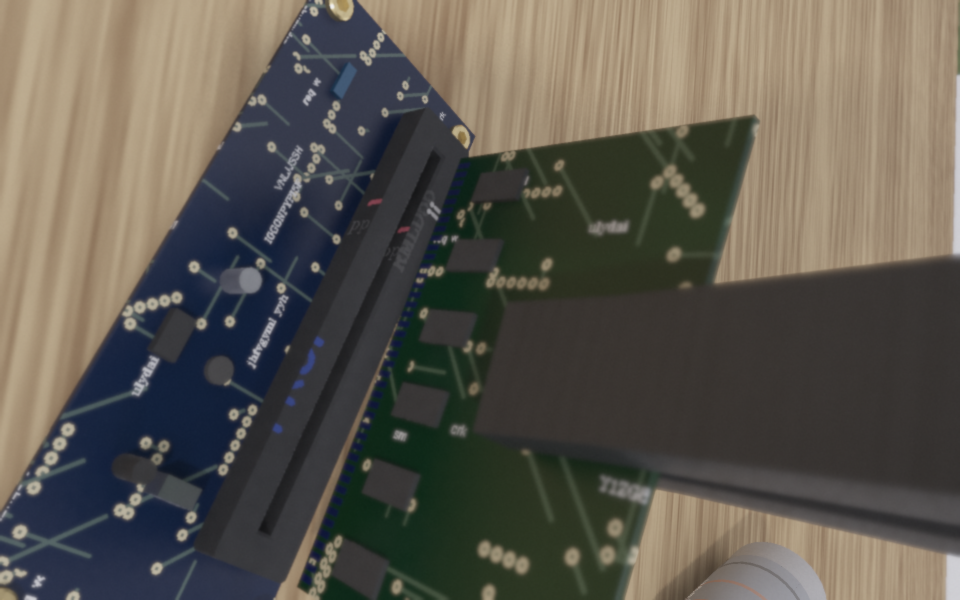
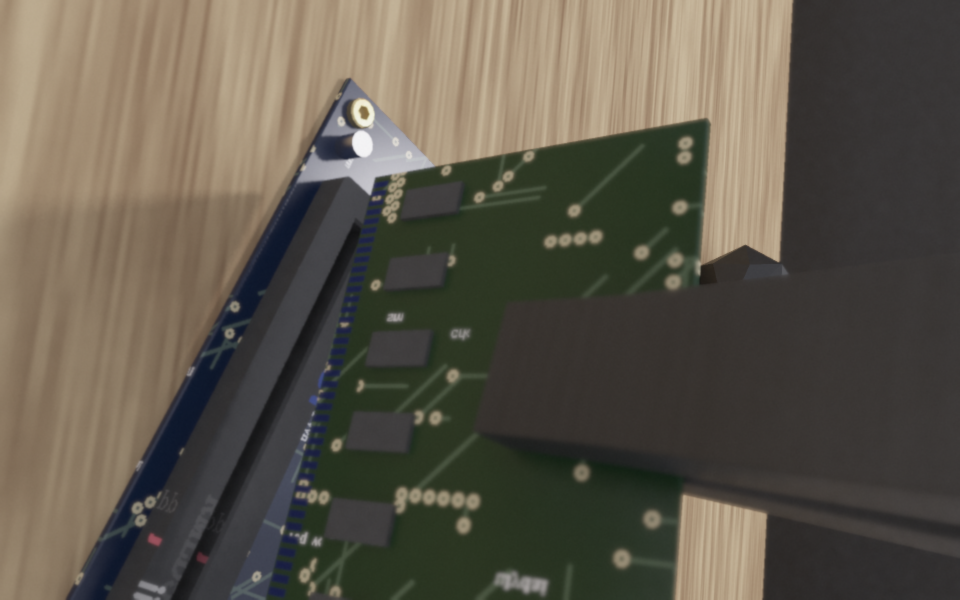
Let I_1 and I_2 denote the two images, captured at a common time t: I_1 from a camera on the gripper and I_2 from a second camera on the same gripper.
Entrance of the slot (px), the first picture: (362, 322)
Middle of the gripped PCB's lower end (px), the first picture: (387, 359)
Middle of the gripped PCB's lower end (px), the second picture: (322, 391)
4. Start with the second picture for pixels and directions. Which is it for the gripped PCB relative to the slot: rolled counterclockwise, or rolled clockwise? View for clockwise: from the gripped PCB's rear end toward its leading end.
Counterclockwise
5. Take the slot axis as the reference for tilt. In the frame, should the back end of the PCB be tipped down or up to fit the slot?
down
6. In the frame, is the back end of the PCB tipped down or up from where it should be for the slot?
up
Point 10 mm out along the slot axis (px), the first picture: (396, 323)
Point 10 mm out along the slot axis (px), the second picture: (299, 431)
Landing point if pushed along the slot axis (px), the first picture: (347, 356)
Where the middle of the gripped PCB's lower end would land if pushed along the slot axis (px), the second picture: (283, 386)
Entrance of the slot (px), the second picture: (265, 425)
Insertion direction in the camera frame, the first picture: [-0.75, 0.01, 0.66]
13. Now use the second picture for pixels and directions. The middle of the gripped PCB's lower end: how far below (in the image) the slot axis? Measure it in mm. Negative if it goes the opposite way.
-7.3
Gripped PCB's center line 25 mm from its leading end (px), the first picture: (472, 374)
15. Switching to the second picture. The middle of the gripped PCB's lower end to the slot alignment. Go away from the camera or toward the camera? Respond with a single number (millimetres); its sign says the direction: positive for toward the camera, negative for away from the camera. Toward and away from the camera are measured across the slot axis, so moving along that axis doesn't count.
2.2
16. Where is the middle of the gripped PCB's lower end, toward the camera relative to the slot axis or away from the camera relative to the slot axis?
Away
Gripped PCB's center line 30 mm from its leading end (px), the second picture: (465, 392)
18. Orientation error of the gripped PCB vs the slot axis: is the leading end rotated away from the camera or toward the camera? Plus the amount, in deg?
Toward, 8°
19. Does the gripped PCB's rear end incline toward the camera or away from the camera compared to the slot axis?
Away
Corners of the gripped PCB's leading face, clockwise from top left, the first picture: (456, 167), (462, 171), (308, 576), (300, 574)
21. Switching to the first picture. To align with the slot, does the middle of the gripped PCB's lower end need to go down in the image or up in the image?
Up
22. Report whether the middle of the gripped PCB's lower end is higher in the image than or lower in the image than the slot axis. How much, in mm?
Lower, 6.9 mm
